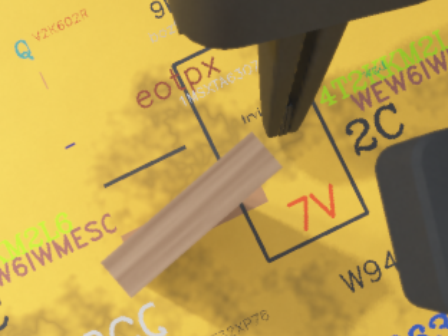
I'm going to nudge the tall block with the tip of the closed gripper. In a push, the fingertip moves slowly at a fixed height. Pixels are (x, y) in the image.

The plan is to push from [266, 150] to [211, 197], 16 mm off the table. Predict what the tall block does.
It slides along with almost no turn.
